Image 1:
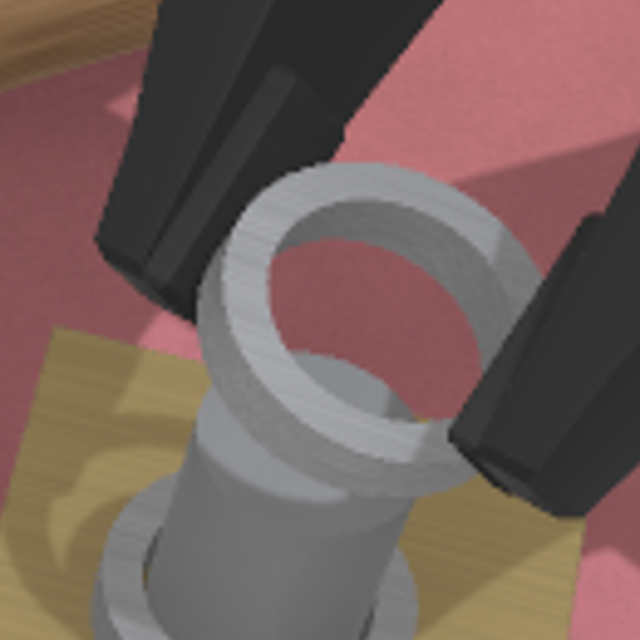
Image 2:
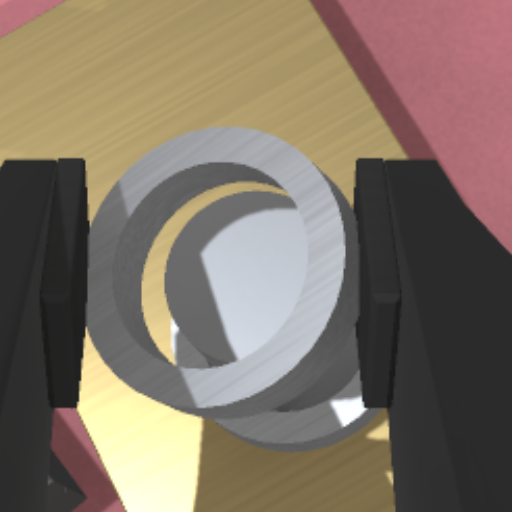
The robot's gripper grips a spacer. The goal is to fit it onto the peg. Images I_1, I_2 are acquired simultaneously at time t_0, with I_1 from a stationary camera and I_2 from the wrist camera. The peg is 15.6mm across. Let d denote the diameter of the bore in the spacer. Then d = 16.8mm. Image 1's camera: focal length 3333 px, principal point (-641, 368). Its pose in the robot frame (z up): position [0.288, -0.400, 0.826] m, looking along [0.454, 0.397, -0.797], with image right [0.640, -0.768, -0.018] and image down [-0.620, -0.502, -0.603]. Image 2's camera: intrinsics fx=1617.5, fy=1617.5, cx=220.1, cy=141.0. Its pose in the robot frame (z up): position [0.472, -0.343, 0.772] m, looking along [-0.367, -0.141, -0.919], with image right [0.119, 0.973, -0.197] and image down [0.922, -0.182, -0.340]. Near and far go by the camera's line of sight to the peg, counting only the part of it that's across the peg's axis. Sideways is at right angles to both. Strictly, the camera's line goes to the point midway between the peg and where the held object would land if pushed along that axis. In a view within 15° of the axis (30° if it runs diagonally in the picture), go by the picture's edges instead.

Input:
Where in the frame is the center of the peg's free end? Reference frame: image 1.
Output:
(310, 442)
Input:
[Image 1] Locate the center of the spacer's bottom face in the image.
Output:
(360, 347)
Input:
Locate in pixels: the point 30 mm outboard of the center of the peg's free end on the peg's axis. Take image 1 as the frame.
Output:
(412, 158)
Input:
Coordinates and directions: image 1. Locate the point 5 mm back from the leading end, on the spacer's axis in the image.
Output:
(389, 311)
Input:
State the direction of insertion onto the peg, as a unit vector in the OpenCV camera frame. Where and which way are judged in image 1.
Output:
[0.02, 0.60, 0.80]
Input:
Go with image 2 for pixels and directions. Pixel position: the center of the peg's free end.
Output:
(251, 276)
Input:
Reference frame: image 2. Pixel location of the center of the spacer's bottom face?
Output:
(234, 280)
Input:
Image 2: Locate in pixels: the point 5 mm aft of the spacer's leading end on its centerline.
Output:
(209, 264)
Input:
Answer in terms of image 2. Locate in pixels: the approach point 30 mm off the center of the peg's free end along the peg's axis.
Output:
(174, 162)
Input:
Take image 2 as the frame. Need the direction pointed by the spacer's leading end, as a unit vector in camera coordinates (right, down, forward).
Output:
[0.39, 0.33, 0.86]
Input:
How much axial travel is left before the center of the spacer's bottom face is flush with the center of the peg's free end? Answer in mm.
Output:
8 mm
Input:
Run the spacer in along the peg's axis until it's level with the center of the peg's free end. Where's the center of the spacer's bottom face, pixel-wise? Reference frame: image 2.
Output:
(252, 305)
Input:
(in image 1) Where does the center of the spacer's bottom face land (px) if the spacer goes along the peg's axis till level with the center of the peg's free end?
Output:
(333, 420)
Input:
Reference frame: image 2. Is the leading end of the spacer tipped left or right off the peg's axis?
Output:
right
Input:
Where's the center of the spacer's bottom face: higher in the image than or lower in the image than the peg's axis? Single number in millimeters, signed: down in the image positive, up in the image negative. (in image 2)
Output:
3
